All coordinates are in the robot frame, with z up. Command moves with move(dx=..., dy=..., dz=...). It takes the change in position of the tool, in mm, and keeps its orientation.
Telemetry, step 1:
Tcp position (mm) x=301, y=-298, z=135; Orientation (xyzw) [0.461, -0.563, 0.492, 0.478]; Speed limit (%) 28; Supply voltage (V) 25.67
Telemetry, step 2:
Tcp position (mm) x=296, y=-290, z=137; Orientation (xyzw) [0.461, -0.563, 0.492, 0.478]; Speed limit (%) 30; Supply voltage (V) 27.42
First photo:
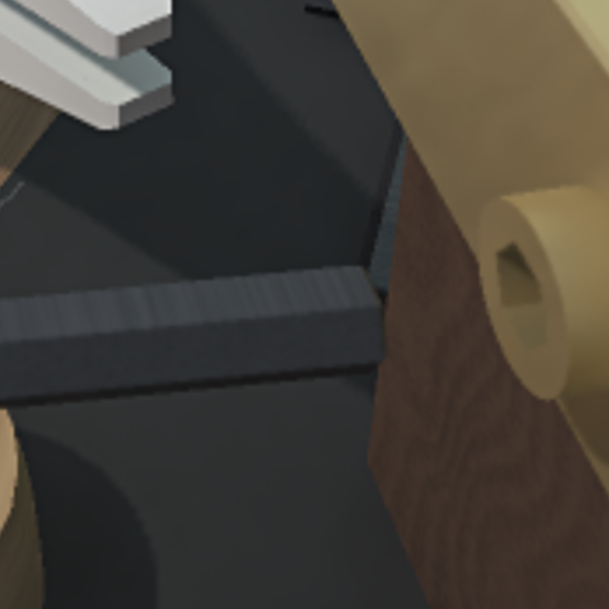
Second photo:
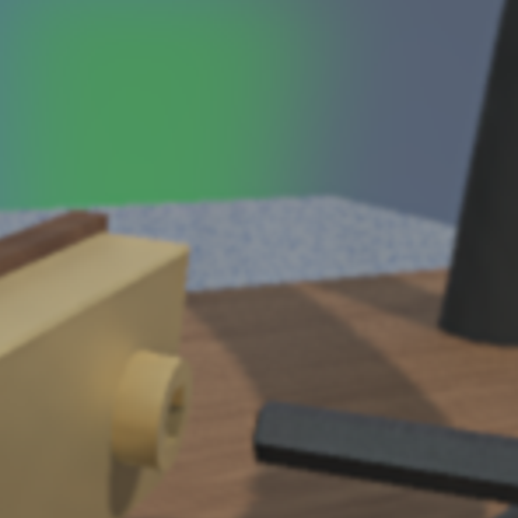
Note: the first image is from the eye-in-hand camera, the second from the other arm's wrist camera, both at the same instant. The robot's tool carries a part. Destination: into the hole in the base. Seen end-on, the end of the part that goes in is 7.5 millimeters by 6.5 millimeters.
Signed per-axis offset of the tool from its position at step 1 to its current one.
x=-5, y=8, z=2
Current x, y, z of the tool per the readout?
x=296, y=-290, z=137
